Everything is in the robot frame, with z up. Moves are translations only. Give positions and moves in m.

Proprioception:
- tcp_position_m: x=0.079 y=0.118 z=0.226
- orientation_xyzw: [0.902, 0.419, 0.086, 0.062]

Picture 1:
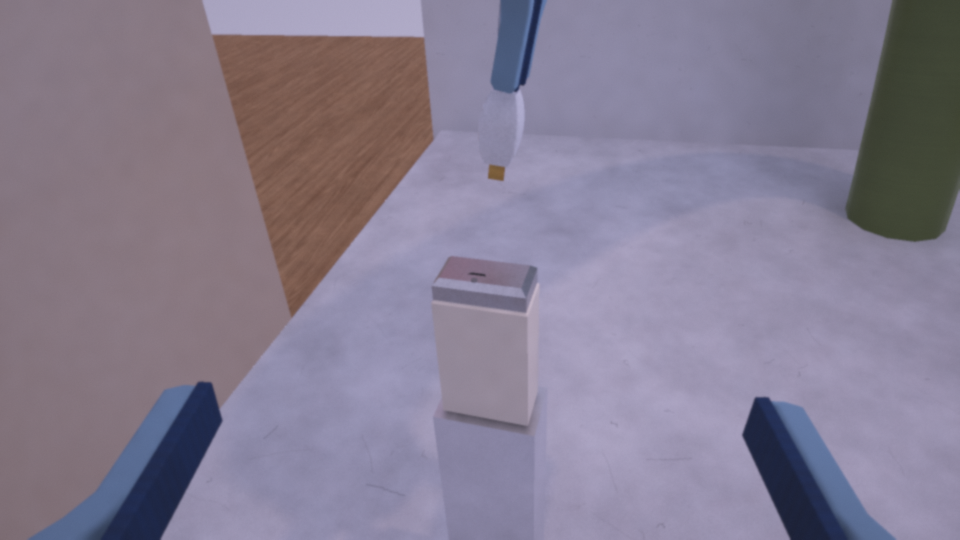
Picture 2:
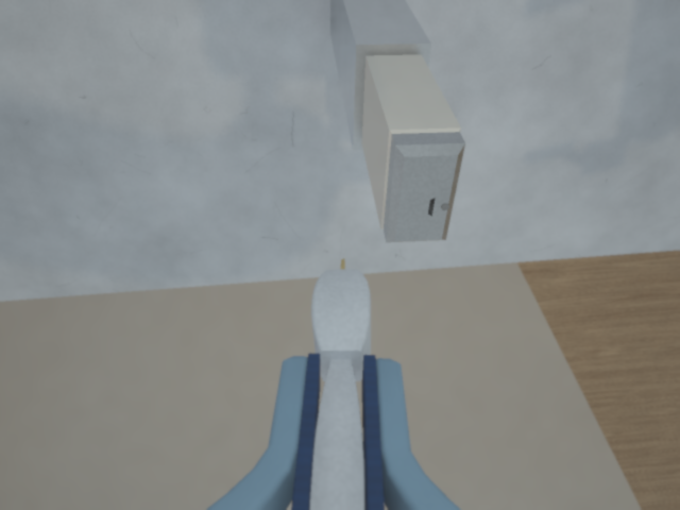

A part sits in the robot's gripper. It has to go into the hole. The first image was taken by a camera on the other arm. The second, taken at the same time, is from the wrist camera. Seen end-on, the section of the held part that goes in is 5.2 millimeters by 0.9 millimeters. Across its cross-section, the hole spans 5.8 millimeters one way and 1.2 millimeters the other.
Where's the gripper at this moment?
x=0.079 y=0.118 z=0.226
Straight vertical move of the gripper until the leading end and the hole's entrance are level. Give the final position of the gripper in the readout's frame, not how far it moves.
x=0.079 y=0.118 z=0.206
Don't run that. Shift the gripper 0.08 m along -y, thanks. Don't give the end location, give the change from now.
x=0.000 y=-0.080 z=0.000
